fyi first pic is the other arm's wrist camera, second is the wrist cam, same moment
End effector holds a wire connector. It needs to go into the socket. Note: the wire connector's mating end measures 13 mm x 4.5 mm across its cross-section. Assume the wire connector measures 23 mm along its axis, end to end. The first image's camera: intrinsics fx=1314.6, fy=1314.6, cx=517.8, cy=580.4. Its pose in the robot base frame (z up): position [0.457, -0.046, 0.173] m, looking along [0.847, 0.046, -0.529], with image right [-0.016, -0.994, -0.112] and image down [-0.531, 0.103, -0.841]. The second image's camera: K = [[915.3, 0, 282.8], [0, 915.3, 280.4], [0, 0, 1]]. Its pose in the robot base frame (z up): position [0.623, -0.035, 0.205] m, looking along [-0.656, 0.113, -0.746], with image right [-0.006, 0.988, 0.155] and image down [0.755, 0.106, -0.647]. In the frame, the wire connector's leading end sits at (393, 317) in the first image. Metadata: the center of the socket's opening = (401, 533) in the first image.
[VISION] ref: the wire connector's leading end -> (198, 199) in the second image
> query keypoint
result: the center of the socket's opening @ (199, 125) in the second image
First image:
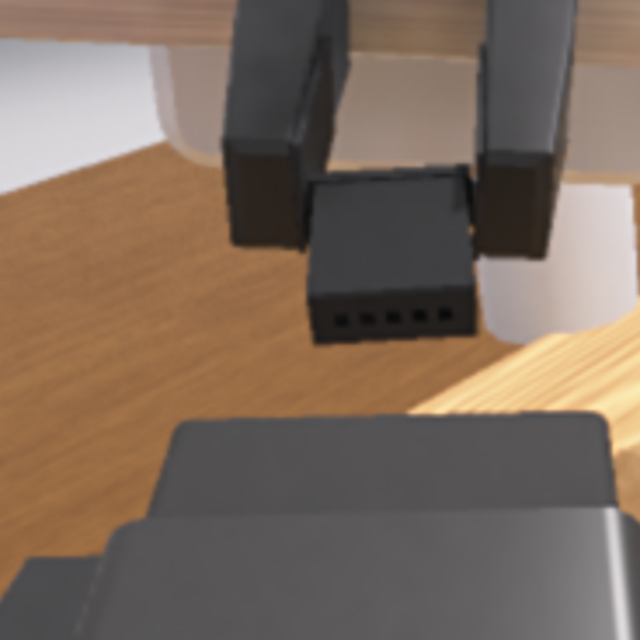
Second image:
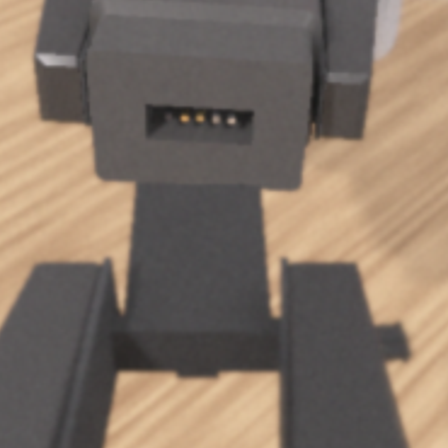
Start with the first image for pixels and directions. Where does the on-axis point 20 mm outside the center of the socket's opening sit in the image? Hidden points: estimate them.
(415, 372)

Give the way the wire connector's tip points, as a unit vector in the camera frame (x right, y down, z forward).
[0.08, 0.64, -0.76]

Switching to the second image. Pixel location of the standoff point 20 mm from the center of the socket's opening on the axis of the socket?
(185, 220)

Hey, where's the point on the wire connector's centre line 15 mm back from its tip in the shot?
(198, 295)

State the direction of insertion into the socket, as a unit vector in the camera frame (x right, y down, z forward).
[0.00, -0.65, 0.76]

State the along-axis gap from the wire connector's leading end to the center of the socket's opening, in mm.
21.6 mm

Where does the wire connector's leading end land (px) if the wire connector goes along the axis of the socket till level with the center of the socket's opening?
(211, 97)

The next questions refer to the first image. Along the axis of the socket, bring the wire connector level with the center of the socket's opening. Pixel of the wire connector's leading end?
(373, 485)

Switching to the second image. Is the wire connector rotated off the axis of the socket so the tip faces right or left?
left

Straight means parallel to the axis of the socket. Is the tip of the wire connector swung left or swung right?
It's swung left.

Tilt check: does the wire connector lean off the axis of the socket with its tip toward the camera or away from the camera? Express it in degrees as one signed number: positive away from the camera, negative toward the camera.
0

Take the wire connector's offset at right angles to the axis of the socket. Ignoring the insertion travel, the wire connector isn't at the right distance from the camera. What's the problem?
It's too close to the camera.

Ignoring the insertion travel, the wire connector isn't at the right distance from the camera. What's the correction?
Move it farther from the camera.

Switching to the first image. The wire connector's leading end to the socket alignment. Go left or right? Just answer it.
right

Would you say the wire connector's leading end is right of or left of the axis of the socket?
left

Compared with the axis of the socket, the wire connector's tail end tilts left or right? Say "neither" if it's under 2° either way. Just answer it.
left

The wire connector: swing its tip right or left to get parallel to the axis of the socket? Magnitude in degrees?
left, 4°
